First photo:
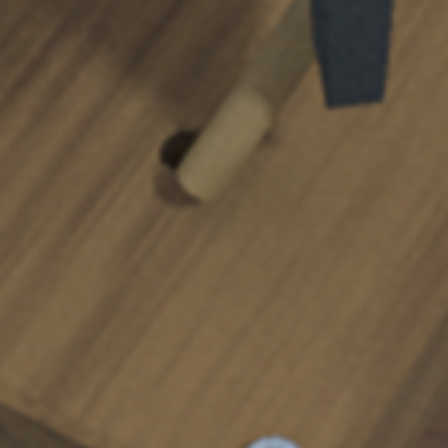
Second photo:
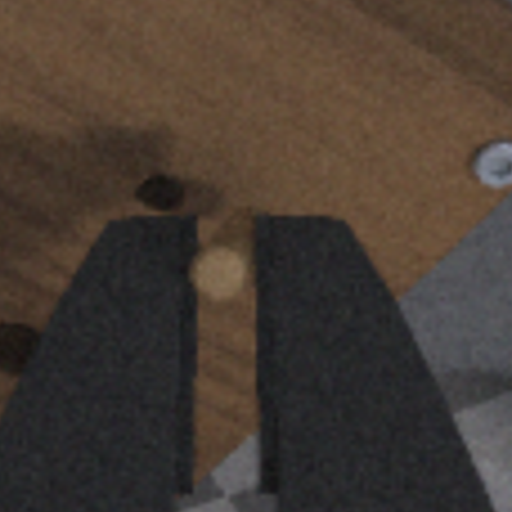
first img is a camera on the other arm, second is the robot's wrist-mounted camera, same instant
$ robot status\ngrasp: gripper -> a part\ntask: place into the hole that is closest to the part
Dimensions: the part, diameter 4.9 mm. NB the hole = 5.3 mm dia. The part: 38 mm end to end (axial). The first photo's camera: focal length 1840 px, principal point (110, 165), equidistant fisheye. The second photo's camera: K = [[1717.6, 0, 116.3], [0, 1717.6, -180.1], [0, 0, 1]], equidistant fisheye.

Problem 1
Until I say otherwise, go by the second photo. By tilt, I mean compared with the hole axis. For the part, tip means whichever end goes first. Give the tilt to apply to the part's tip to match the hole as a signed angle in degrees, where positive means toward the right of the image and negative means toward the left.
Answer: -6°
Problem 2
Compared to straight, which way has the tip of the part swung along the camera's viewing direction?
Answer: Away from the camera
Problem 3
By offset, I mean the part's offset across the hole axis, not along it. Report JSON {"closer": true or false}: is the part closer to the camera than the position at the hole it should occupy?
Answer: {"closer": true}
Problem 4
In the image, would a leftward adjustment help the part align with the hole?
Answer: Yes
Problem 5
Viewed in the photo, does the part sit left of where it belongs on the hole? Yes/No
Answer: No
